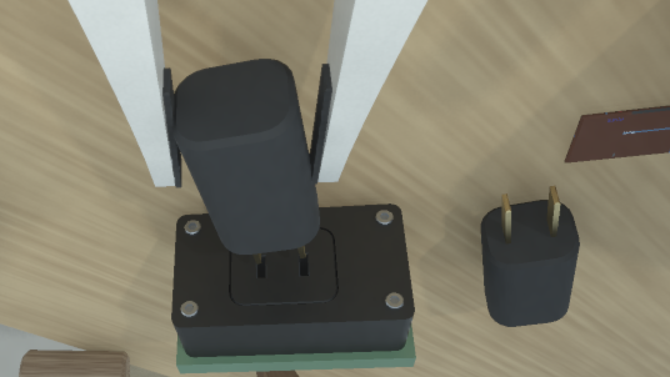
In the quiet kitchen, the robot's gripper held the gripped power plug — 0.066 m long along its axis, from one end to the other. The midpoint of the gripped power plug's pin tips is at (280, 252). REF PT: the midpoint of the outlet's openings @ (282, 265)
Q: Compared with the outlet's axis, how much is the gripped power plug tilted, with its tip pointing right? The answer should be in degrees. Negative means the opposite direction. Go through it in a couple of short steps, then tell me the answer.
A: Tip at (280, 252)
50 mm back along its center line: (246, 145)
If it were straight, that would be at (270, 142)
The difference has a component of 24.4 px left
At about 4.41 px/mm, that's 24.4 / 4.41 = 5.5 mm
Its tail end leans asin(5.5 / 50) = 6° that way, so its tip points right
Answer: 6

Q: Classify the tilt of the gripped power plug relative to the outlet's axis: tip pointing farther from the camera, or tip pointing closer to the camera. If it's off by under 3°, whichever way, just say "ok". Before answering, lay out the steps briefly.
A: If it were straight, the gripped power plug would be seen about 30° from end-on
It's seen about 31° from end-on
Its tail end leans 31 - 30 = 1° farther from the camera, so its tip points closer to the camera
Answer: ok

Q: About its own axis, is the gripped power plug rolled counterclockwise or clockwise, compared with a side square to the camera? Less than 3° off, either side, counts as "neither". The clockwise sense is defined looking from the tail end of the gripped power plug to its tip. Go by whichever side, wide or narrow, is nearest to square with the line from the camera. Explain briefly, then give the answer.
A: Across its tip, its midline runs from (256, 255) to (305, 248)
Square to the camera, that would run from (257, 259) to (304, 244)
So it's rolled about 12° clockwise
Answer: Clockwise

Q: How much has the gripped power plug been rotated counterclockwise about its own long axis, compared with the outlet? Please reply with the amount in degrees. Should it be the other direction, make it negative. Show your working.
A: Across its tip, its midline runs from (256, 255) to (305, 248)
Matched to the outlet, that would run from (256, 254) to (305, 249)
So it's rolled about 2° counterclockwise
Answer: 2
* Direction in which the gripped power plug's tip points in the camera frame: [0.22, 0.48, 0.85]

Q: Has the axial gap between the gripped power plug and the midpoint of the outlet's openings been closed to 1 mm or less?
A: No
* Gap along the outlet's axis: 8.3 mm
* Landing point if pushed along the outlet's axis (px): (281, 265)
